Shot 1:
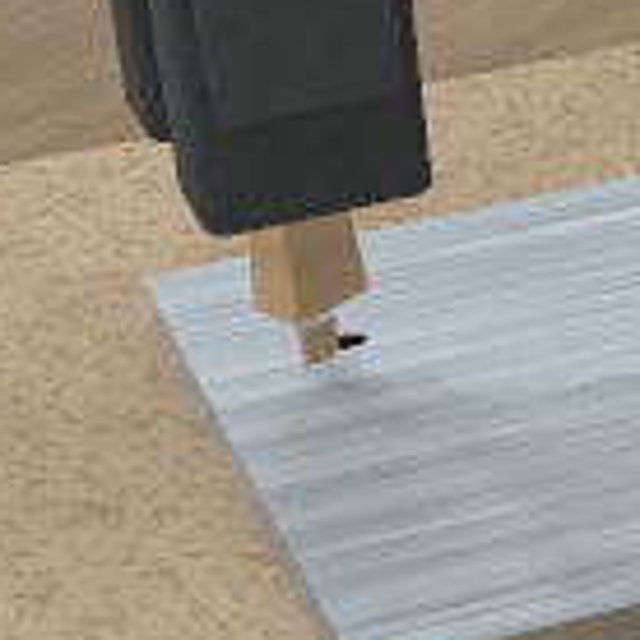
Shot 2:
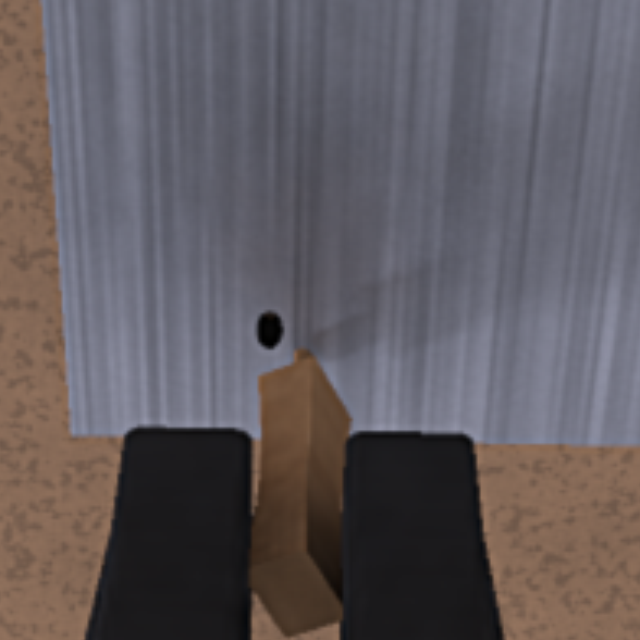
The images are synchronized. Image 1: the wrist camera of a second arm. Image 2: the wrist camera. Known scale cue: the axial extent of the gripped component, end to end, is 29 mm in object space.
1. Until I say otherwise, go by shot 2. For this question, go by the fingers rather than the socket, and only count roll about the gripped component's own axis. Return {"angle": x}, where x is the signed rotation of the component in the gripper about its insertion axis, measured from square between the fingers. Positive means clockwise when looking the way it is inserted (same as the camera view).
{"angle": -27}
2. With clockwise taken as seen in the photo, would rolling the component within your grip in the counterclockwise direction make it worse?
Yes
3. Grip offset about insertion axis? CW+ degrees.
-27°
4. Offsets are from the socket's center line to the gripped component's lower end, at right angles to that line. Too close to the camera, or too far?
Too far.
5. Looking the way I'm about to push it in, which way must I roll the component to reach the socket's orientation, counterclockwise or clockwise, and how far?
Clockwise, 27°.
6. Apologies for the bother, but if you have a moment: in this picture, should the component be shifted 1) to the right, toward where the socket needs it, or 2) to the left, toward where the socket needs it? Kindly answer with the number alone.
2
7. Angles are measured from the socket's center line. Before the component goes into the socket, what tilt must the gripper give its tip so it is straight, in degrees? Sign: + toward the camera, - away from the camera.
-2°
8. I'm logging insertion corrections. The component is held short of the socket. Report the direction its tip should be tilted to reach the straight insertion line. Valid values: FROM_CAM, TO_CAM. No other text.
FROM_CAM
